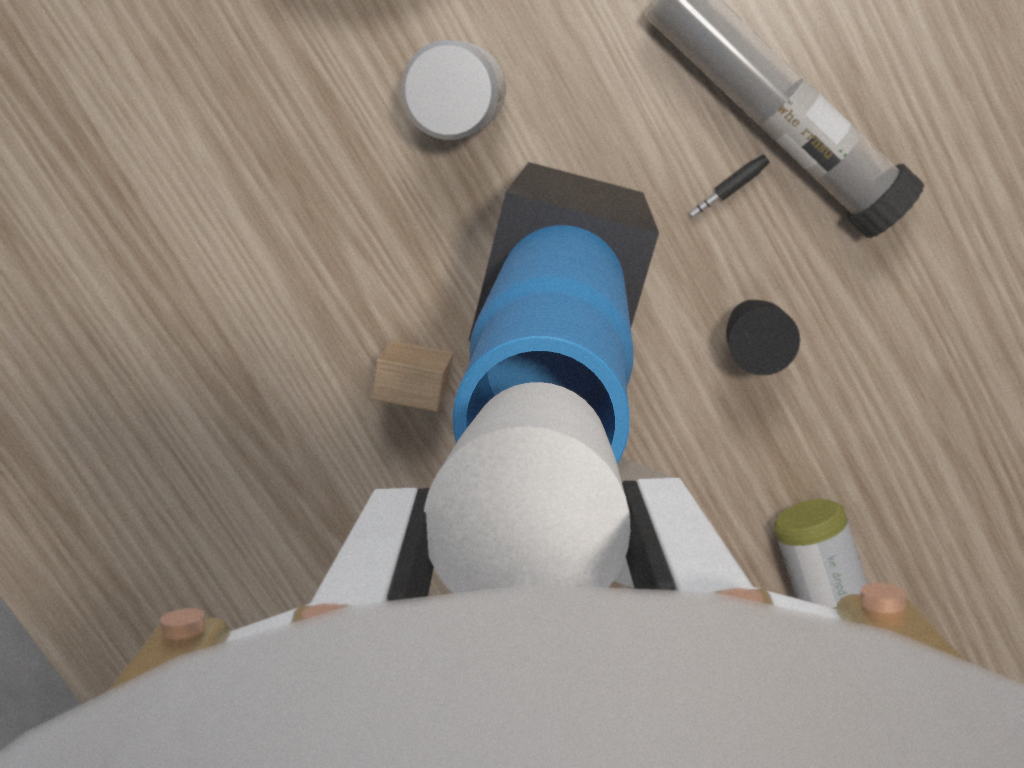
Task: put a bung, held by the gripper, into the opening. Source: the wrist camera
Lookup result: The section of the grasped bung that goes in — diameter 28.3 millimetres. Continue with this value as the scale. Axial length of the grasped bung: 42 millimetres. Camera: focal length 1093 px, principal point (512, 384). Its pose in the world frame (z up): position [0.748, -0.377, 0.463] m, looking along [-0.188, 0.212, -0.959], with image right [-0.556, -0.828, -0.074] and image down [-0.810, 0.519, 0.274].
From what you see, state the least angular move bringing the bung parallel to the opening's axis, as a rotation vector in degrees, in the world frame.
[-3, -3, 0]

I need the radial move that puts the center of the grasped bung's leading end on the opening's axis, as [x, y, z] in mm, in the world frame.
[0.3, 0.1, 0.0]

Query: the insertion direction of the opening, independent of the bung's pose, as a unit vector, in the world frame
[0.00, 0.00, -1.00]

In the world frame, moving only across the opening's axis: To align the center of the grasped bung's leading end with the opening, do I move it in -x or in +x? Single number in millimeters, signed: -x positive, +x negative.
-0.3

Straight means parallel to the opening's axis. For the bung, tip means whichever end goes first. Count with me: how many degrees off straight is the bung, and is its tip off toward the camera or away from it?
4 degrees, away from the camera.

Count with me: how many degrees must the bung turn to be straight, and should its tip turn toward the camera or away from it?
4 degrees, toward the camera.

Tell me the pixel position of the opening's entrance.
(540, 422)

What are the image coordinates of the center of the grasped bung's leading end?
(537, 450)

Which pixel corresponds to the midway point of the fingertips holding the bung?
(528, 519)

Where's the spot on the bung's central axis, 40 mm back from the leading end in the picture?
(526, 522)

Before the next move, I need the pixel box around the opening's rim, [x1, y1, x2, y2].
[466, 351, 614, 491]

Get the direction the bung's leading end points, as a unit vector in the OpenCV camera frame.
[0.06, -0.20, 0.98]

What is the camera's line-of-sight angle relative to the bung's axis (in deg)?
15 degrees

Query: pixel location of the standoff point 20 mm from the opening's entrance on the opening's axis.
(534, 457)

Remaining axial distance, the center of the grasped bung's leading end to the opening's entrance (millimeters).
15.8 mm

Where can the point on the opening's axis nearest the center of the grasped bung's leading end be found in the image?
(536, 449)

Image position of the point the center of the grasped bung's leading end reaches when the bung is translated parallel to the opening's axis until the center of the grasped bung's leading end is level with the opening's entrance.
(541, 423)

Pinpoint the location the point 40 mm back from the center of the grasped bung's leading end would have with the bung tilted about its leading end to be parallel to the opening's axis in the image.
(523, 541)
